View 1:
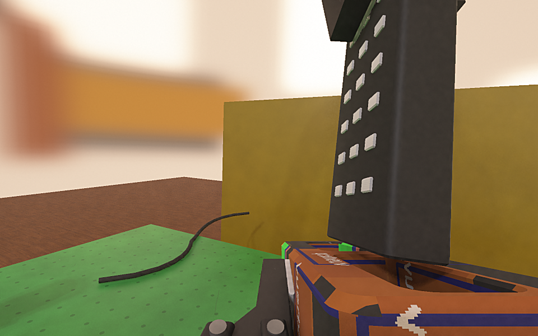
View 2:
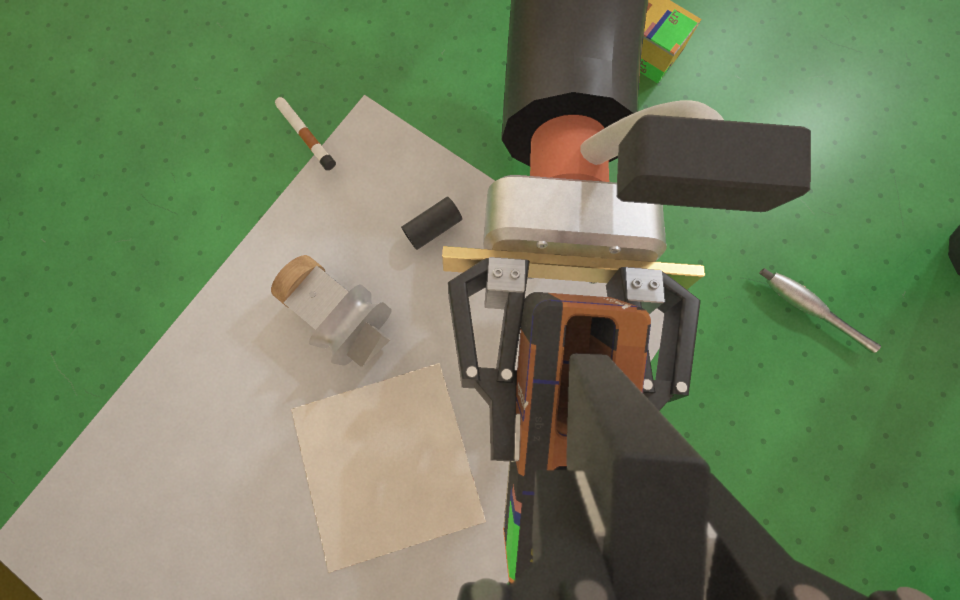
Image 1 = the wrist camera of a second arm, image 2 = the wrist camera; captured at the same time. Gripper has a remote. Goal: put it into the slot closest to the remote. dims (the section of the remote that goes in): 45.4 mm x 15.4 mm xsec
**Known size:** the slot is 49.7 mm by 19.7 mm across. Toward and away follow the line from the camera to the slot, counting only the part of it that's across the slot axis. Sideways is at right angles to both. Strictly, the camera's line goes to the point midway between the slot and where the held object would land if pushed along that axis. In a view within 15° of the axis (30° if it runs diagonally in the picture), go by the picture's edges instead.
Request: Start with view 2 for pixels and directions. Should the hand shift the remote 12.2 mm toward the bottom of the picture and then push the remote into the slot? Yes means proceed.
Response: No. That move goes the wrong way. Tilt the remote's tail end 8° to the right and 3° toward the bottom of the picture, pivoting on its tip. Twist it 3° clockwise, as seen from its tail end. Move the remote 12.2 mm toward the top of the picture. Then push it straight in.

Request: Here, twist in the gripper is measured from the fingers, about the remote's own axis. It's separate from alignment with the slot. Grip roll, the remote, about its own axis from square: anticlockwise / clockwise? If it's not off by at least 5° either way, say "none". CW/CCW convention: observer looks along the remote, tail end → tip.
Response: none
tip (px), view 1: (371, 247)
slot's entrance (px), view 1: (396, 265)
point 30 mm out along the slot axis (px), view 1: (385, 152)
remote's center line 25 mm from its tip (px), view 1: (377, 167)
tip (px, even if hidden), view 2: (587, 411)
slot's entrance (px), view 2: (586, 378)
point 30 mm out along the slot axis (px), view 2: (608, 403)
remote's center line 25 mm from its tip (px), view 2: (596, 433)
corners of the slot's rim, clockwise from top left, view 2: (567, 314), (618, 318), (604, 440), (555, 437)
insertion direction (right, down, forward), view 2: [0.00, -0.11, 0.99]
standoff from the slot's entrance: 3.4 mm
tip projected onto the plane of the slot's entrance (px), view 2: (585, 408)
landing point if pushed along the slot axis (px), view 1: (372, 259)

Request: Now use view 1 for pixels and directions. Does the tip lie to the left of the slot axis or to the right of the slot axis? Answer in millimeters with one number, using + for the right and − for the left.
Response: -5.9

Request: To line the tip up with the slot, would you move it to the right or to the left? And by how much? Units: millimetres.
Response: 5.9 mm right
